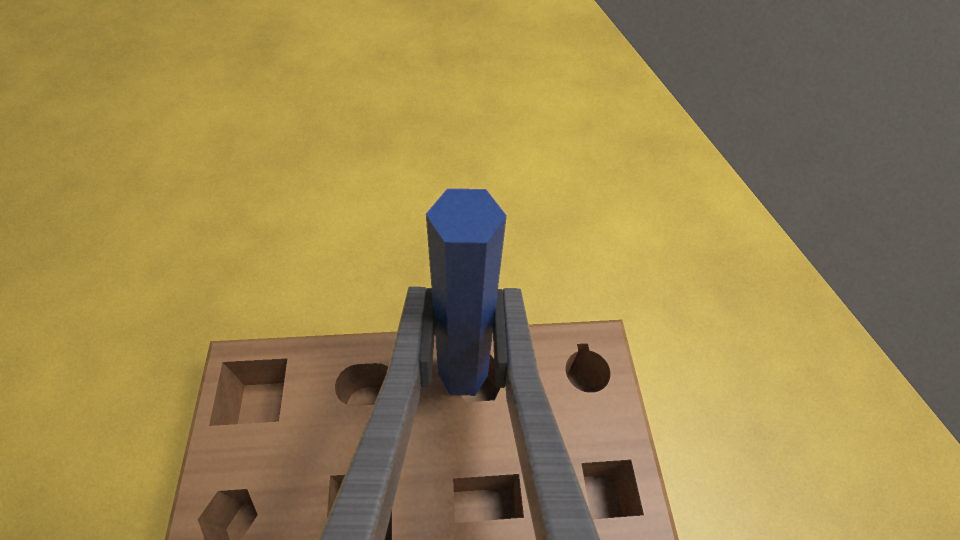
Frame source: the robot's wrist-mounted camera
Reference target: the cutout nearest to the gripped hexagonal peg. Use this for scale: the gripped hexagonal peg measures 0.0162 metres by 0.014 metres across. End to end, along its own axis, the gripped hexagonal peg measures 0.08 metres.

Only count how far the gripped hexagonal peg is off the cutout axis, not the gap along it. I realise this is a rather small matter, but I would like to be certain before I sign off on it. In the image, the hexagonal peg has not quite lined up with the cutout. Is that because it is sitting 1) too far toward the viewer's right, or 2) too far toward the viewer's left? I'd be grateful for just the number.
2
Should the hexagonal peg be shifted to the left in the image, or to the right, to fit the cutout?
It should be shifted to the right.
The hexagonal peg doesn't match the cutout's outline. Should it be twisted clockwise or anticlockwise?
anticlockwise
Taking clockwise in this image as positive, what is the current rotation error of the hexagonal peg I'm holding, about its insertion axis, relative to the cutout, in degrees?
+4°
